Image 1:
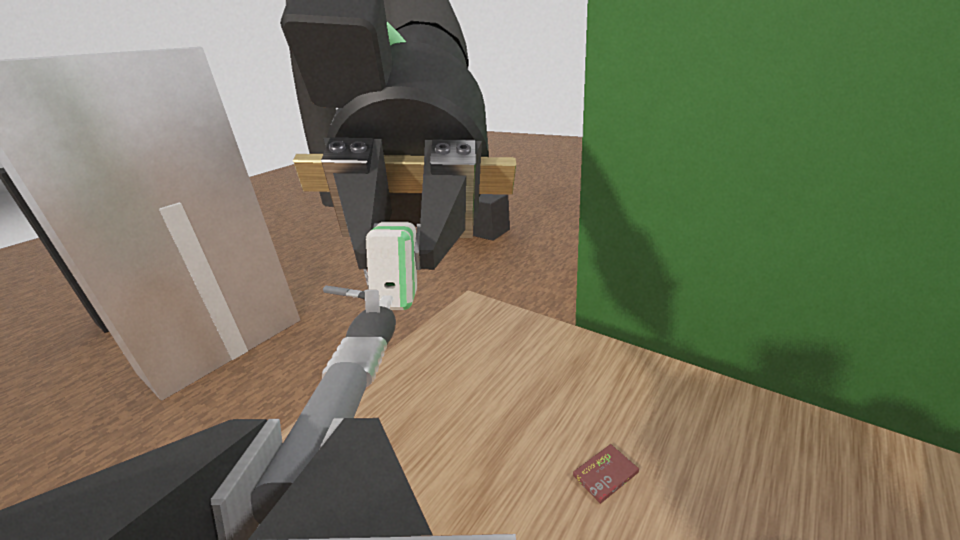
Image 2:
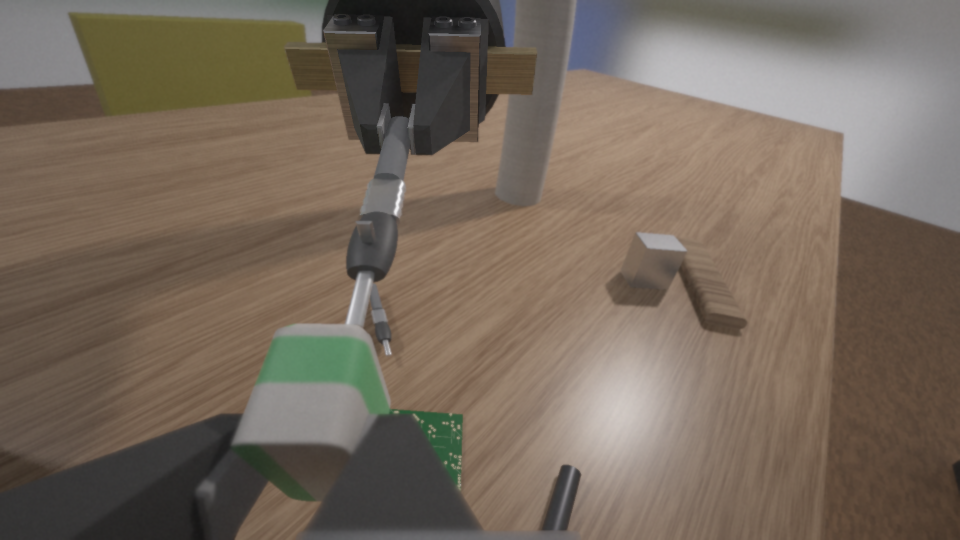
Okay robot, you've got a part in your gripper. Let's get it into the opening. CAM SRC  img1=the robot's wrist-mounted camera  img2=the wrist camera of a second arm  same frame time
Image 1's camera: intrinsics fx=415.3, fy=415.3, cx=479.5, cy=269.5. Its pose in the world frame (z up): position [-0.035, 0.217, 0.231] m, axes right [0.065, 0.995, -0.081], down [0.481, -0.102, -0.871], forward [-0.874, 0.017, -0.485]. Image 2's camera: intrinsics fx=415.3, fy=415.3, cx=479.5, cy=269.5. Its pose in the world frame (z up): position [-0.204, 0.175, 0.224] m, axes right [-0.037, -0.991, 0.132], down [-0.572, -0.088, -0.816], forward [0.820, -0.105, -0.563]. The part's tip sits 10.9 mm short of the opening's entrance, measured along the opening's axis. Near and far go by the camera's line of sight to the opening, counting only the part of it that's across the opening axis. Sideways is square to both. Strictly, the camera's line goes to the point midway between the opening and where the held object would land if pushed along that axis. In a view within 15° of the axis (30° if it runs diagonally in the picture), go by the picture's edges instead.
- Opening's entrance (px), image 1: [389, 285]
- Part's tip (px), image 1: [387, 298]
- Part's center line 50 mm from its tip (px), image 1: [342, 388]
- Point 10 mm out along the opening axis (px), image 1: [384, 295]
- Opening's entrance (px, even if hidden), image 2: [346, 376]
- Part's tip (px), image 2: [353, 327]
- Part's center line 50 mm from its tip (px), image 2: [389, 177]
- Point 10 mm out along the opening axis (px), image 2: [357, 329]
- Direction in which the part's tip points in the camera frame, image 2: [0.01, 0.74, -0.67]
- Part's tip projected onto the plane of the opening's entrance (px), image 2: [341, 378]
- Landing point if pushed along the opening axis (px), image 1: [393, 287]
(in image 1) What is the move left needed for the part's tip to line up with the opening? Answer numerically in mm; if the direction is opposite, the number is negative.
1.3
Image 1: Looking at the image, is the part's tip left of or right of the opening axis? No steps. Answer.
Right
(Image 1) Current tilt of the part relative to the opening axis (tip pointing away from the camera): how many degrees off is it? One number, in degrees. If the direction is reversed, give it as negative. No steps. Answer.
0.0
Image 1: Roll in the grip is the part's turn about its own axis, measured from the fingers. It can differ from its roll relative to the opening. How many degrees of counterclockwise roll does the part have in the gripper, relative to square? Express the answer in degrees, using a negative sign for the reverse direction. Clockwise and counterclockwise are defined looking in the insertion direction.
0.0
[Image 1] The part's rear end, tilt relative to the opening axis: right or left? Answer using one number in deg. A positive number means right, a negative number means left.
0.0
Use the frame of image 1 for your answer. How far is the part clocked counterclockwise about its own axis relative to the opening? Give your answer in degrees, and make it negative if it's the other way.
0.0
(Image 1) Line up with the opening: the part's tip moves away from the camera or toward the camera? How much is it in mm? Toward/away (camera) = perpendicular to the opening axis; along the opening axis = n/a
Toward, 0.1 mm
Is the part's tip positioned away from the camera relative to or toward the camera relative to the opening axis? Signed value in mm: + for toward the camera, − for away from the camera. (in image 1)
-0.1
